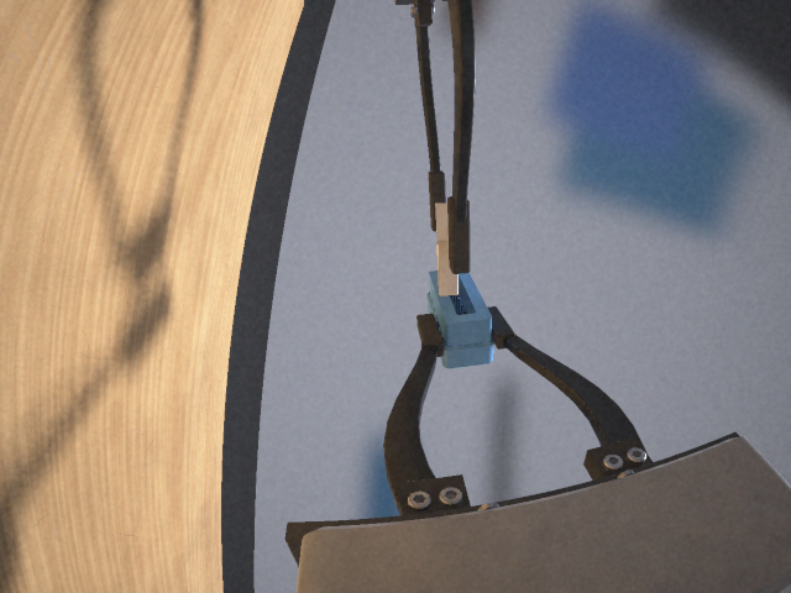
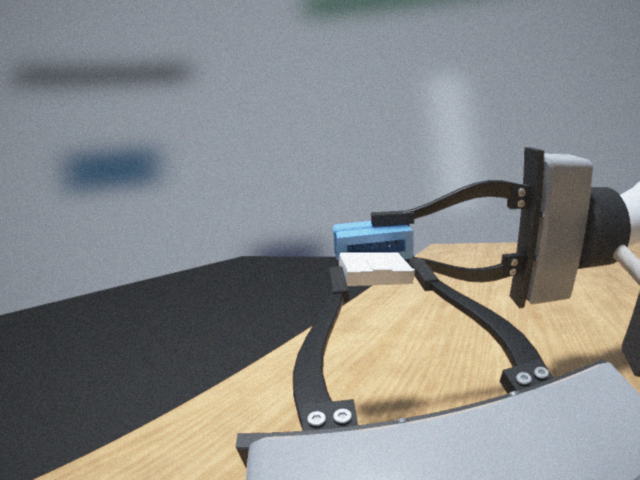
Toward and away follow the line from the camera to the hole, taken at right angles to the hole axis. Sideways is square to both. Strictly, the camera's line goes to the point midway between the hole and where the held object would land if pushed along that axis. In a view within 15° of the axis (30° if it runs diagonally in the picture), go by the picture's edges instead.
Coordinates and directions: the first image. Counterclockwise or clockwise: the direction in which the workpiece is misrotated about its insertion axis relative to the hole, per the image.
clockwise

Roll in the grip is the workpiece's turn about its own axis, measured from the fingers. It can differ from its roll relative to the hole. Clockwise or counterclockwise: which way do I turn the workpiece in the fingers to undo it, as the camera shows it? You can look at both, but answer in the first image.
counterclockwise

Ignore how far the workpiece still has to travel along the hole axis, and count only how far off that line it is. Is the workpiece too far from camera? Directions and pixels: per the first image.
Yes

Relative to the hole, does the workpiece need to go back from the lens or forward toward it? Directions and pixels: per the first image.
Forward toward the lens, 5.8 mm.

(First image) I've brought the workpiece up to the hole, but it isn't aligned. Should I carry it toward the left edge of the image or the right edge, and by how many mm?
The right edge, 4.9 mm

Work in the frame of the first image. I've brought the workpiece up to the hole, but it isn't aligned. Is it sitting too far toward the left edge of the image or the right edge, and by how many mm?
The left edge, 4.9 mm

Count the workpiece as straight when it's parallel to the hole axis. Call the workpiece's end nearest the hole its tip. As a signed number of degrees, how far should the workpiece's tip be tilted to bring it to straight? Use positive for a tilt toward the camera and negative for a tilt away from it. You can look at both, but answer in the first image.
+5°
